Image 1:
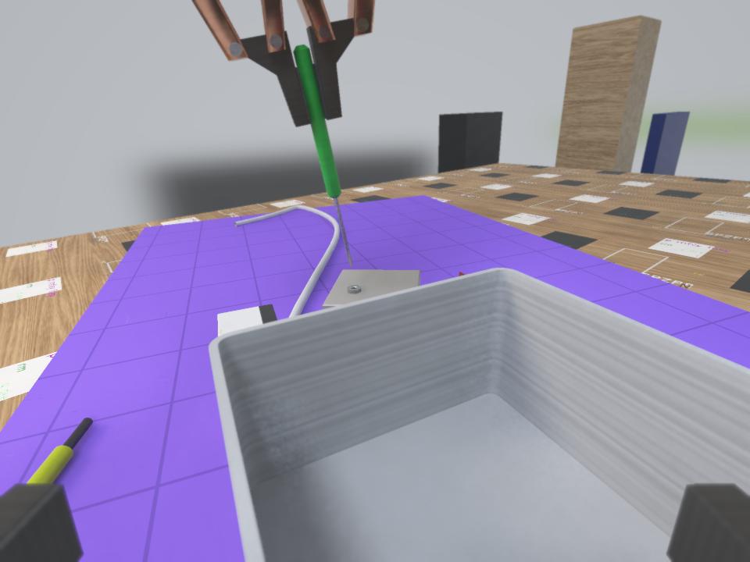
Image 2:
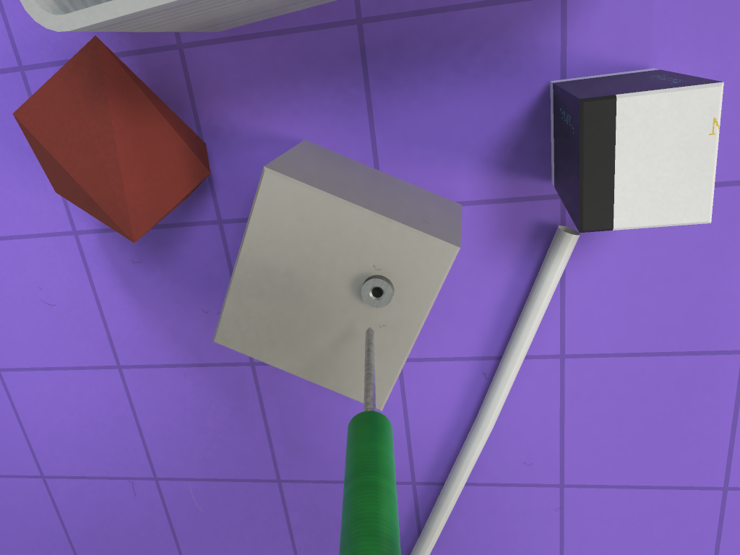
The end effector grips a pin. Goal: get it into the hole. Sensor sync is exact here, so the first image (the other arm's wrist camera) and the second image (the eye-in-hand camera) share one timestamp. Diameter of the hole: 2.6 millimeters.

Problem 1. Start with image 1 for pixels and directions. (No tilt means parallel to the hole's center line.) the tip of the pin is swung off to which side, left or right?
right
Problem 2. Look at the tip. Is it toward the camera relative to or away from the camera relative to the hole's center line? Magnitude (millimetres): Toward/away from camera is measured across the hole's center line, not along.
Away, 3.3 mm
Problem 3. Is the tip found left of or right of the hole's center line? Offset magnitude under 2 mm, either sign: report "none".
none
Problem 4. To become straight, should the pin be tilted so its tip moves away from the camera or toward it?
It should be tilted so its tip moves toward the camera.
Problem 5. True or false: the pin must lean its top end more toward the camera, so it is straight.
False
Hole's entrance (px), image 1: (354, 287)
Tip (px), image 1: (351, 266)
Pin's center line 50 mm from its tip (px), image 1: (329, 173)
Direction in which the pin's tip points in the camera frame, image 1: [0.17, 0.85, 0.50]
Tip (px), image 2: (370, 327)
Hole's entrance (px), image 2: (376, 293)
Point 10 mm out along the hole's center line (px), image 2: (370, 312)
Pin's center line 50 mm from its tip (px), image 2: (370, 470)
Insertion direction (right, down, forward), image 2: [0.16, -0.39, 0.91]
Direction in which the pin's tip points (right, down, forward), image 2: [0.00, -0.30, 0.95]
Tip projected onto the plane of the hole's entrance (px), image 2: (377, 306)
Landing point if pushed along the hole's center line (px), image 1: (352, 285)
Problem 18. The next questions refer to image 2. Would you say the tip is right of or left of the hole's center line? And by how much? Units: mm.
Right, 1.0 mm
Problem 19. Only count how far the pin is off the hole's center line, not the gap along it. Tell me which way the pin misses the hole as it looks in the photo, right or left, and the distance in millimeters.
Right, 1.0 millimeters
